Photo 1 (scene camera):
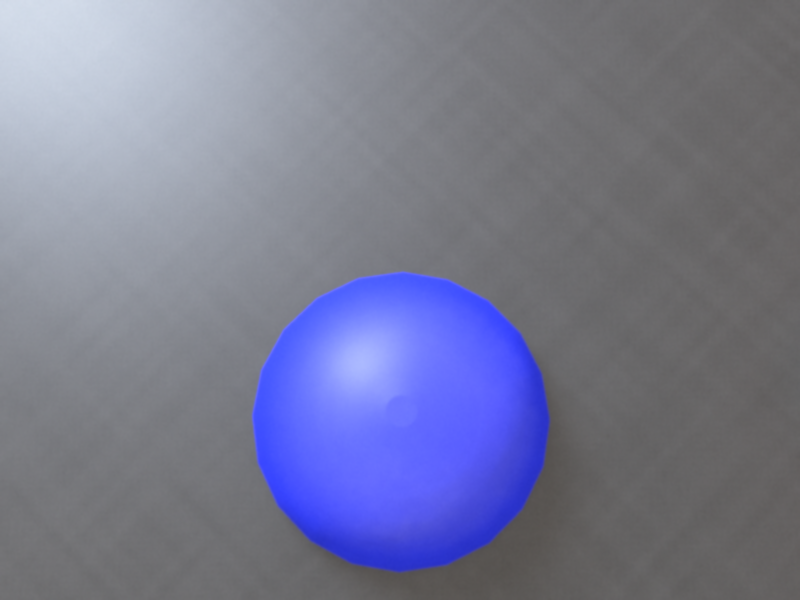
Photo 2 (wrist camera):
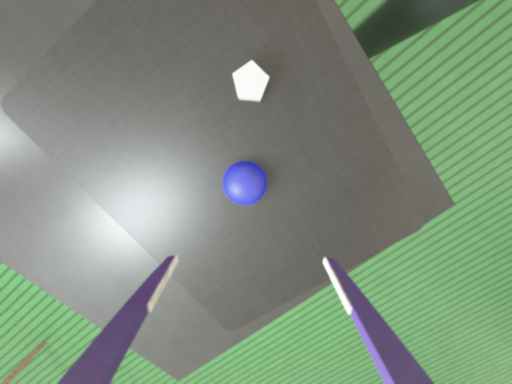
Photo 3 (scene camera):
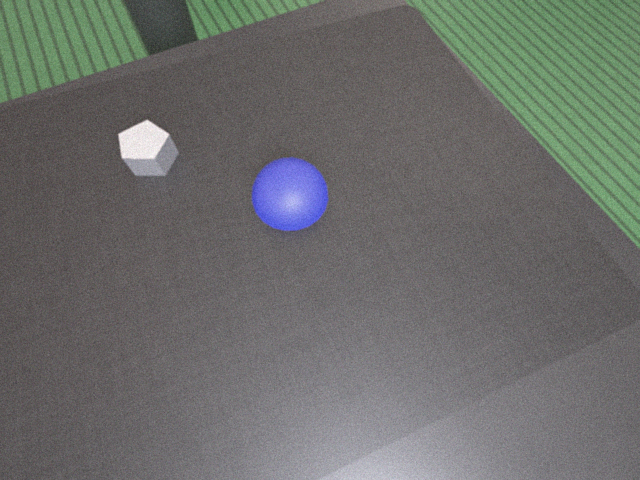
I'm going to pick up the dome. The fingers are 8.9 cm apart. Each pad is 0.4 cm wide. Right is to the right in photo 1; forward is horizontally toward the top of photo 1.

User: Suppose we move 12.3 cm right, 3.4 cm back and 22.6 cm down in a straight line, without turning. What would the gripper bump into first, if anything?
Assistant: The pentagonal solid steel block
